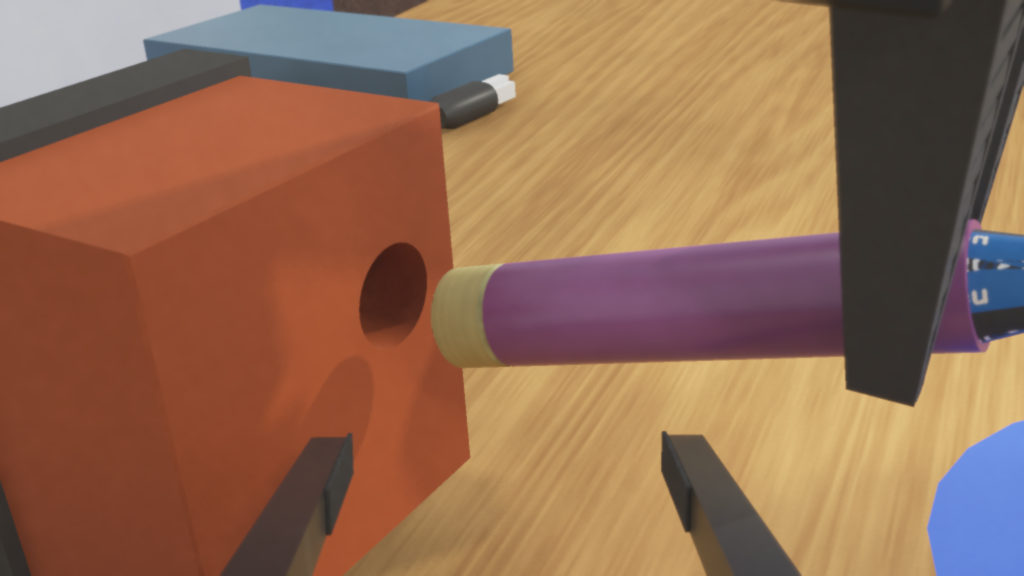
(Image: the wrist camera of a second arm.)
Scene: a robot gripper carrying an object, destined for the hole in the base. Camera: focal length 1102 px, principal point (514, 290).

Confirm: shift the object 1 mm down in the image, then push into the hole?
No. That move goes the wrong way. Swing the object's tail end 14.3° down in the image and 5.6° away from the camera, pivoting on its leading end. Move the object 1 mm up in the image. Then slide it straight in.
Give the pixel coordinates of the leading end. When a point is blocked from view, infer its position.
(457, 318)
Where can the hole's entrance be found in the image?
(394, 296)
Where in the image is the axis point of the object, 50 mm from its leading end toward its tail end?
(755, 299)
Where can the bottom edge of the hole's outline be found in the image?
(380, 348)
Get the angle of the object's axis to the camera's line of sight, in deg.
53.3°
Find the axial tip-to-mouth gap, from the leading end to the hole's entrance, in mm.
13 mm
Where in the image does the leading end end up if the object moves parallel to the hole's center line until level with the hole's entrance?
(393, 301)
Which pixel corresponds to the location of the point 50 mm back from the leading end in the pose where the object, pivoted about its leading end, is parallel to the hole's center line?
(756, 394)
